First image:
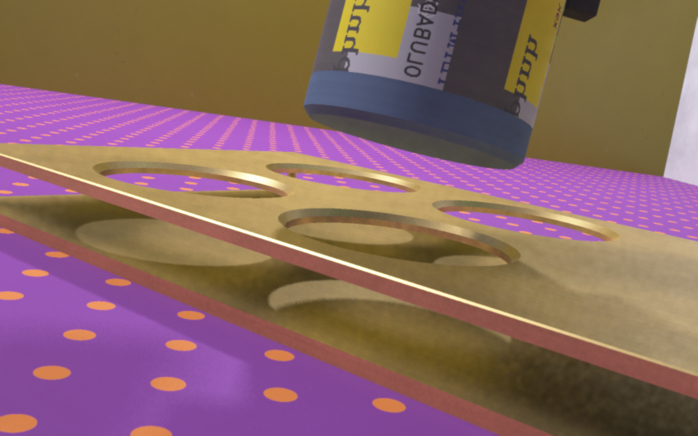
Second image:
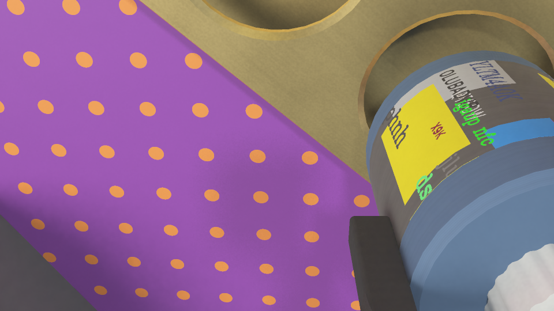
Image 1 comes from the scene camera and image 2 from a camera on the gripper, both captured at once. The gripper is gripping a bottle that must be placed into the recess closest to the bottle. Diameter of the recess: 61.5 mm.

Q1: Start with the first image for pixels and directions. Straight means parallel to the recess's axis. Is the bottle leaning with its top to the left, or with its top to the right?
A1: Top to the right
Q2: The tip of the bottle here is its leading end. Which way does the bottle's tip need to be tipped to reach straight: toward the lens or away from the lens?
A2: Away from the lens, by 9°.
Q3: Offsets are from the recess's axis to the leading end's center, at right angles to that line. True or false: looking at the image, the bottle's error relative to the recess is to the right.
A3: False
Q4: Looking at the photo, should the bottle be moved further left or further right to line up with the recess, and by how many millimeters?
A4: Further right, 0.6 mm
